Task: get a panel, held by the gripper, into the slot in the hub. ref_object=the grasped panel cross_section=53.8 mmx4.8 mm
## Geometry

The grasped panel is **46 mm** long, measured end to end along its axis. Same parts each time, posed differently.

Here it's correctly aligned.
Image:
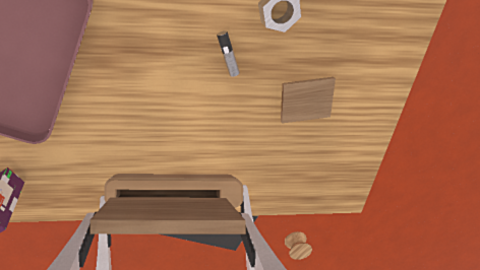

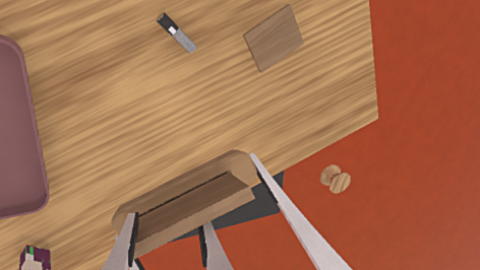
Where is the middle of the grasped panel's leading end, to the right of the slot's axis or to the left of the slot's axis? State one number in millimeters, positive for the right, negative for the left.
0

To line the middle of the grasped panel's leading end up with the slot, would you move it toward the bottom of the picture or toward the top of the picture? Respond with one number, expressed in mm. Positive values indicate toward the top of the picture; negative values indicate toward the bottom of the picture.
0

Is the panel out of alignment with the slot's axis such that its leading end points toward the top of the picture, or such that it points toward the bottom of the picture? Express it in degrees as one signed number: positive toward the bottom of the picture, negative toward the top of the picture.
0

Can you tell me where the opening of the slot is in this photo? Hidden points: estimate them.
(179, 202)

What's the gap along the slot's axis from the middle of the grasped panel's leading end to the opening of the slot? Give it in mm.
Can't tell exactly when looking along the axis: about 0 to 14 mm. A side view would settle it.

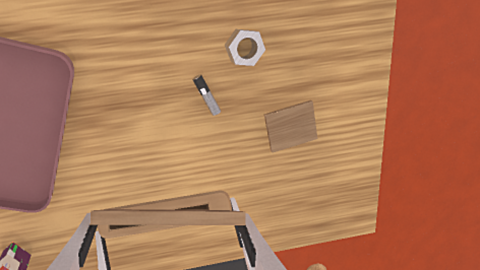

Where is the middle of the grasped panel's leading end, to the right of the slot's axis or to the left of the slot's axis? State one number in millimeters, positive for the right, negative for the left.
5

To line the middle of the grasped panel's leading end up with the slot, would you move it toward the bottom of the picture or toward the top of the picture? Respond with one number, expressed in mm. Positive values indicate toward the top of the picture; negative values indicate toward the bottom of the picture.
-2

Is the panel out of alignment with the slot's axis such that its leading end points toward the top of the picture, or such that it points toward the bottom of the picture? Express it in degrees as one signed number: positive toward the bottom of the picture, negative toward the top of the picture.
0

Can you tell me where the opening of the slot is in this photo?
(159, 217)

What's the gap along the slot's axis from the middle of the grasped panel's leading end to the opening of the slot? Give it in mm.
Can't tell exactly when looking along the axis: about 22 to 44 mm. A side view would settle it.

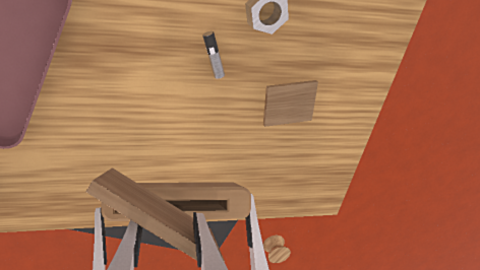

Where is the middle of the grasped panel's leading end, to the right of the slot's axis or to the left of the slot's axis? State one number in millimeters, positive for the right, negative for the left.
-7

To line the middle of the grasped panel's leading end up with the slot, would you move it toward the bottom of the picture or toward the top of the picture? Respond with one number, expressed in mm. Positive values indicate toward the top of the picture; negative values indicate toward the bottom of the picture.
-3

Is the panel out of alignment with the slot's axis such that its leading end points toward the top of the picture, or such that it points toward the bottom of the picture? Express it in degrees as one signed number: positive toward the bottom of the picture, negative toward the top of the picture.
0

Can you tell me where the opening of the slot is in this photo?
(172, 206)

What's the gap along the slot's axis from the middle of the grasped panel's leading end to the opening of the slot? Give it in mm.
Can't tell exactly when looking along the axis: about 0 to 18 mm. A side view would settle it.

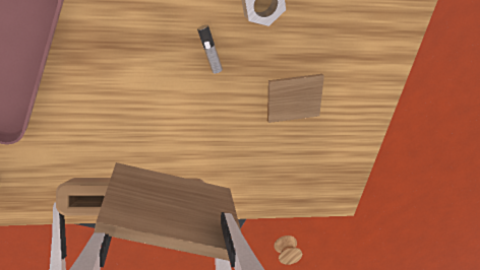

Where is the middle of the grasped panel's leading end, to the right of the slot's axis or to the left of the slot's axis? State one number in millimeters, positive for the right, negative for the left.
21

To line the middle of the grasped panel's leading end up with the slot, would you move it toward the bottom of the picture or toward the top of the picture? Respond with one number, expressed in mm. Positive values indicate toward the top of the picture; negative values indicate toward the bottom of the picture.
-11

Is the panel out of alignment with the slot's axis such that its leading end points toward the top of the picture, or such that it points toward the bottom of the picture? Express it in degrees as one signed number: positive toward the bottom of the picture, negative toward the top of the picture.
-22

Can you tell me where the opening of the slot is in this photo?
(126, 201)

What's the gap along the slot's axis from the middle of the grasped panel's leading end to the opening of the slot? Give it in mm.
Can't tell exactly when looking along the axis: about 0 to 18 mm. A side view would settle it.

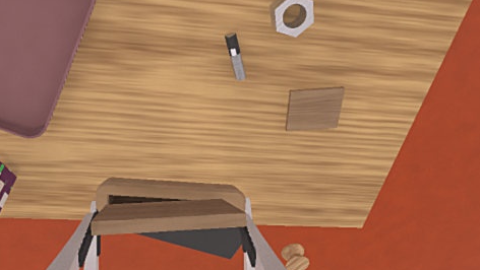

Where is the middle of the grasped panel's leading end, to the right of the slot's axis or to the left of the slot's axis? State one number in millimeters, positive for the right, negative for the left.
0

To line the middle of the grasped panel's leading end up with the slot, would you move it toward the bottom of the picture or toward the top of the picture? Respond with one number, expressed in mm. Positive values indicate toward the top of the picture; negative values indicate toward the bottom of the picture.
0

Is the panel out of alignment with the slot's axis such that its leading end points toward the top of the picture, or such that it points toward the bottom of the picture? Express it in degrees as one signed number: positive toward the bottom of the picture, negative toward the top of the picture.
4

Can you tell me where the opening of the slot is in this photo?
(164, 204)

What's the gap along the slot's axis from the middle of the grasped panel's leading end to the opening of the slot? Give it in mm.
Can't tell exactly when looking along the axis: about 1 to 20 mm. A side view would settle it.
